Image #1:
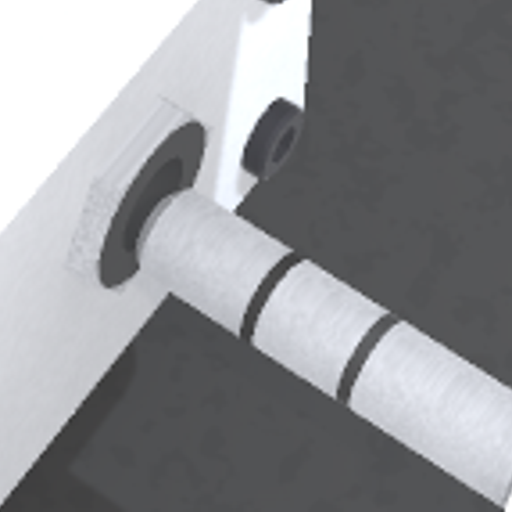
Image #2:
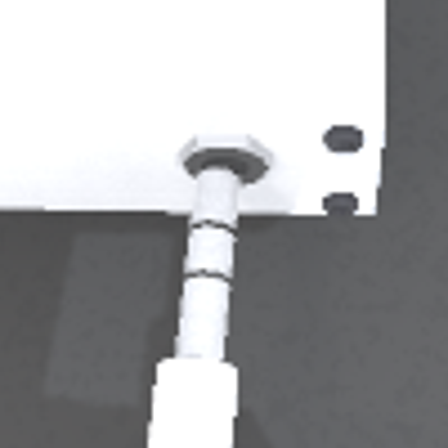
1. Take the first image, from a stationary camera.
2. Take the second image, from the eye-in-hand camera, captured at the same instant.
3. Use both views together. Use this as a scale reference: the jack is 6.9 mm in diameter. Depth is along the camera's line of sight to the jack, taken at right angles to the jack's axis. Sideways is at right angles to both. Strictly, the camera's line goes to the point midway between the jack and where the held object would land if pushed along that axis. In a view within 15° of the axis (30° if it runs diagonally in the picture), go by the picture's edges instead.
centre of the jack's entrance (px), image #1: (152, 204)
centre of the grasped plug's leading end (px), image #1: (157, 224)
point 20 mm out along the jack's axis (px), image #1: (411, 357)
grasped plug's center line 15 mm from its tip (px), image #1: (346, 345)
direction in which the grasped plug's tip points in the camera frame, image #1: [-0.82, -0.45, 0.35]
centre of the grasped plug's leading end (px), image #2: (218, 174)
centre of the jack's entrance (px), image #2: (226, 167)
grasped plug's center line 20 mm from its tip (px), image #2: (205, 302)
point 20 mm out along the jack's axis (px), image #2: (219, 295)
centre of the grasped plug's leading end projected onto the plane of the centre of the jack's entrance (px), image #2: (219, 167)
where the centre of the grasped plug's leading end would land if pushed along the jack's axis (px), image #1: (143, 215)
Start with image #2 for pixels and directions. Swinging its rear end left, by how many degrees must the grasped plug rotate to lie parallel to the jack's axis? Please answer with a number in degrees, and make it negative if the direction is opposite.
-2
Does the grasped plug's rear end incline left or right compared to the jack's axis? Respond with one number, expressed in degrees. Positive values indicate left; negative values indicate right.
2
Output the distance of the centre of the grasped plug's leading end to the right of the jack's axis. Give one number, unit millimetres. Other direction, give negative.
-1.0
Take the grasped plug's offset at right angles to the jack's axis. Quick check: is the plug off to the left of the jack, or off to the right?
It's off to the left.
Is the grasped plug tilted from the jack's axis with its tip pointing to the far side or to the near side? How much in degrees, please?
0°
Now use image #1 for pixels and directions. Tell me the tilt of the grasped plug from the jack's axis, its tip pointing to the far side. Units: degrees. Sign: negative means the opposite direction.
2
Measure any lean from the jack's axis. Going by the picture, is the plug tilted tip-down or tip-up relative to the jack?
tip-up
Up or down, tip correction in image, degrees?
Down 2°
